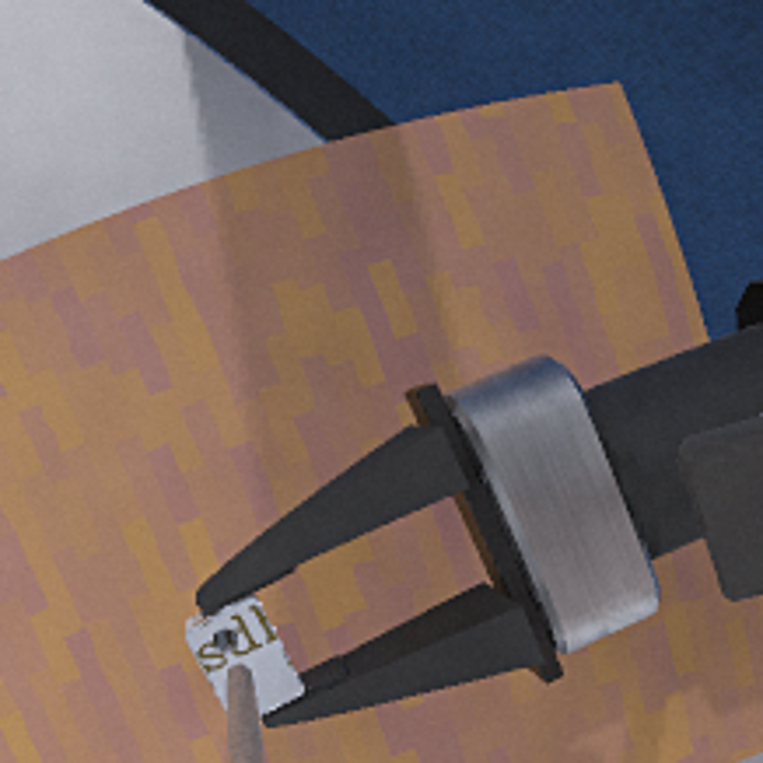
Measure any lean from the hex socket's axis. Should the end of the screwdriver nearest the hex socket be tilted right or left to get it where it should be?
left
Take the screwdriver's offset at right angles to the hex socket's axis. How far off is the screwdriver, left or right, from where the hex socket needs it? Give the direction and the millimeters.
2.1 mm right
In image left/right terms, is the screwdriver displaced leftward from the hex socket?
No
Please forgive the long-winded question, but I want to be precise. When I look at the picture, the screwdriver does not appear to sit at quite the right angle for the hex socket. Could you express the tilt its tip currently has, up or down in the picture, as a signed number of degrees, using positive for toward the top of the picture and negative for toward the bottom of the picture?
+3°
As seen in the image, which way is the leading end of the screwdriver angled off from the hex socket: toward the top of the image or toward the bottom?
top
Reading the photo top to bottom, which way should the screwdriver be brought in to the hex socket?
Toward the top
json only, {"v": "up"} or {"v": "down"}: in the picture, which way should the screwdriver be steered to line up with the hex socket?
{"v": "up"}
